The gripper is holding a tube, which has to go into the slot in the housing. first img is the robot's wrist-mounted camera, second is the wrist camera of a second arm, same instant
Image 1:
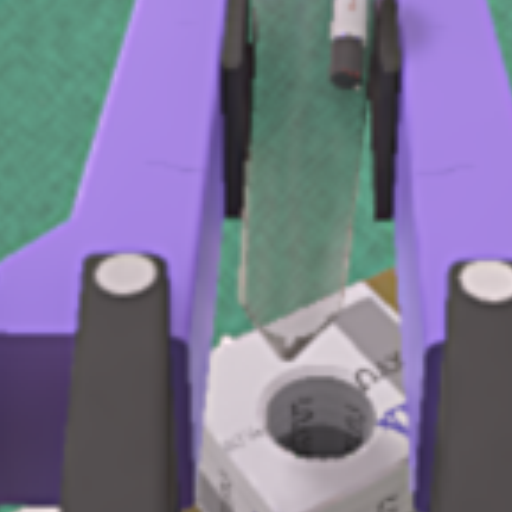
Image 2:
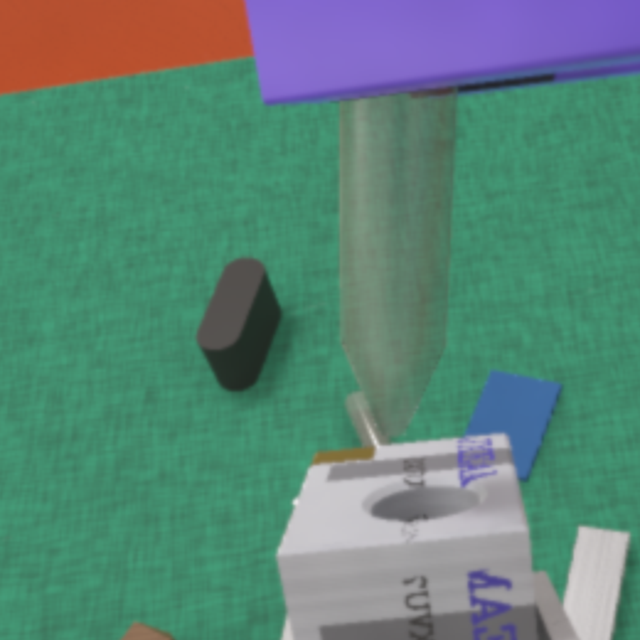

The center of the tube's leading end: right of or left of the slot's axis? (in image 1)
left
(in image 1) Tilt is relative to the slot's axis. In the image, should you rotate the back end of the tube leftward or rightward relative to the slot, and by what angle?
Leftward, 3°
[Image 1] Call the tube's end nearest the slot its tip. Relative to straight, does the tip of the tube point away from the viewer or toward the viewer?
away
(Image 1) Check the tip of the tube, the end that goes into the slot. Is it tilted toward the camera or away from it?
Away from it
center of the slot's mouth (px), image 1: [320, 411]
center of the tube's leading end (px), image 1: [286, 351]
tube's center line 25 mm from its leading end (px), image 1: [297, 227]
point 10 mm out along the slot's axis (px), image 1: [322, 359]
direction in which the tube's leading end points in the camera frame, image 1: [-0.05, 0.74, 0.68]
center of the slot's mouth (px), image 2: [424, 497]
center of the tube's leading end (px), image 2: [391, 432]
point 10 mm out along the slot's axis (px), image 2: [416, 429]
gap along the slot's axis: 10.9 mm
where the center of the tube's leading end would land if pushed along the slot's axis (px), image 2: [402, 508]
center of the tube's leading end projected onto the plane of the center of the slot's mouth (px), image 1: [286, 408]
